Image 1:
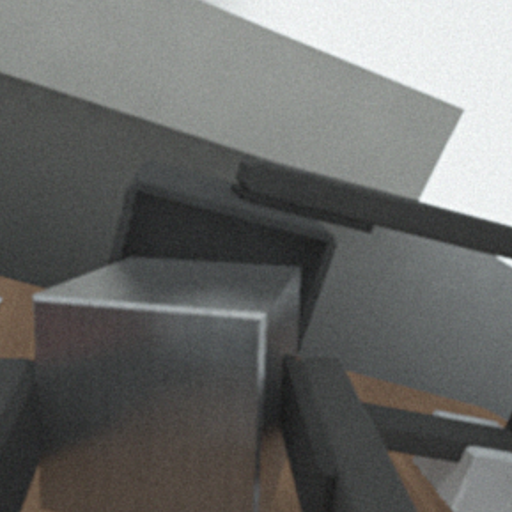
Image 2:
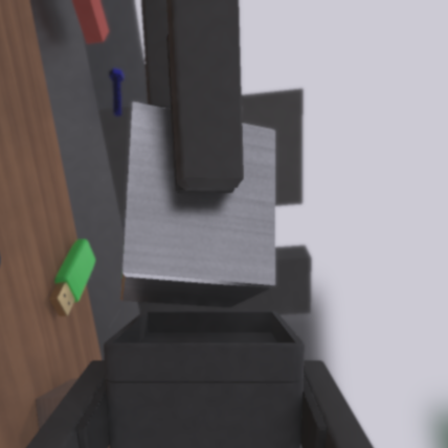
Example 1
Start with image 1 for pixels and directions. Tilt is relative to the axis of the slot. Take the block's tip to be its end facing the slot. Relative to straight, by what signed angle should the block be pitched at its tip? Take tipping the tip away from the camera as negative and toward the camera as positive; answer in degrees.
+8°
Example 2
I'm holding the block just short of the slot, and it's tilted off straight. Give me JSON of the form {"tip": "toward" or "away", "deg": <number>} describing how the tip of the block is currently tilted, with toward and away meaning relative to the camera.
{"tip": "away", "deg": 8}
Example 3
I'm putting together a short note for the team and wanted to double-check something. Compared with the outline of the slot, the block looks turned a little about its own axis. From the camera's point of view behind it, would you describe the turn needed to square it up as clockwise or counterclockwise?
Clockwise
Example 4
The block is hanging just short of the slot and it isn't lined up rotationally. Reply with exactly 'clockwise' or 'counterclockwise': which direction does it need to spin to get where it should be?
clockwise
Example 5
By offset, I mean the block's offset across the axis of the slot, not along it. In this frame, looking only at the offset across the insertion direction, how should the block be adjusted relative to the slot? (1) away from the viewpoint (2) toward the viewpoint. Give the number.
2
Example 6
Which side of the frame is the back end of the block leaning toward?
Left
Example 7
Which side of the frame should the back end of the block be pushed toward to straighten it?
Right
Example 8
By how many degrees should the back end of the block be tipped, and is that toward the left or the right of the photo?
16°, toward the right.
